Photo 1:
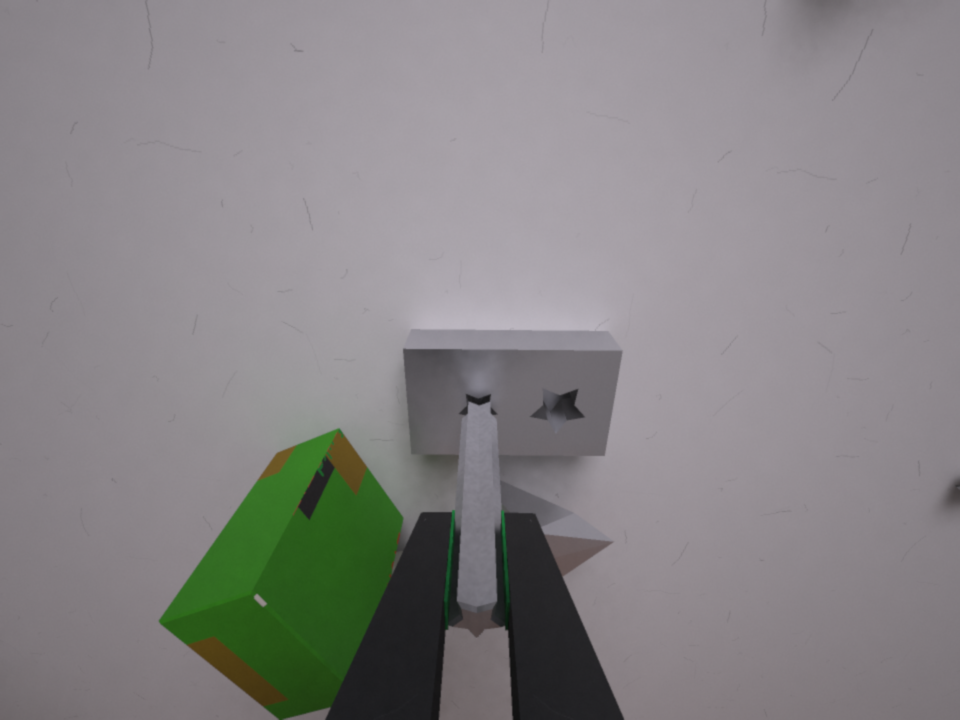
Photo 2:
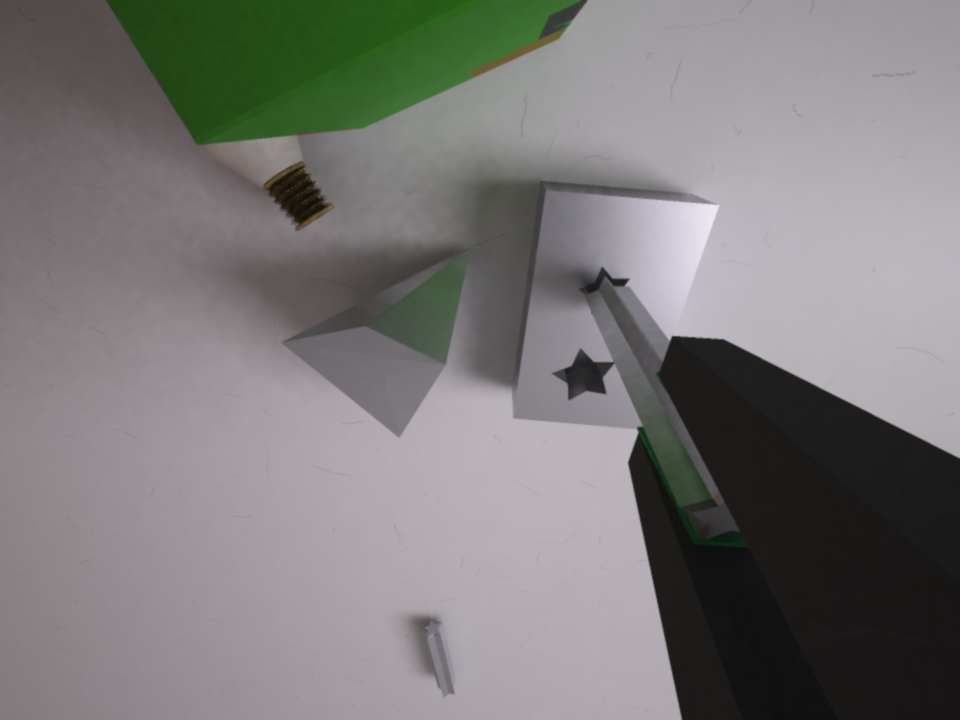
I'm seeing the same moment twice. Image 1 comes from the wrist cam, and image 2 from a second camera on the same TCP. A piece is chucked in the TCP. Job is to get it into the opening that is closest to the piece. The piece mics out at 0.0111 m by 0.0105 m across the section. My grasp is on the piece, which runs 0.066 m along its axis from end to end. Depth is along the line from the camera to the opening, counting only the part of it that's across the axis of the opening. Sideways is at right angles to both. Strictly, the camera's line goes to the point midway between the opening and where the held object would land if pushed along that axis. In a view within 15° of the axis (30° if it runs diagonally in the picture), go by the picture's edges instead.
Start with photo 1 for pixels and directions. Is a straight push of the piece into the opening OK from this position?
Yes. It's lined up and straight, so guide it straight in.
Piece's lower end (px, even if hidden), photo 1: x=479, y=413
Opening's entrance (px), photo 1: x=478, y=408
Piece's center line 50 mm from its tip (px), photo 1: x=477, y=543
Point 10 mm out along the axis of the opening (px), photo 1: x=477, y=426
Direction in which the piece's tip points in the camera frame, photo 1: [0.01, -0.43, 0.90]
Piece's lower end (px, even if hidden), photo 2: x=606, y=296
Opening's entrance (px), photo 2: x=604, y=291
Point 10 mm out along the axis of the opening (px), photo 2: x=613, y=307
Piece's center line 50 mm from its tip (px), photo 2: x=679, y=424
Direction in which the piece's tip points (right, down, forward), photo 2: [0.05, -0.51, 0.86]
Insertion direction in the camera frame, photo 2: [0.05, -0.51, 0.86]
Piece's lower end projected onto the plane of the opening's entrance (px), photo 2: x=604, y=292
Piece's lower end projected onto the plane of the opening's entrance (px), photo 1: x=479, y=408
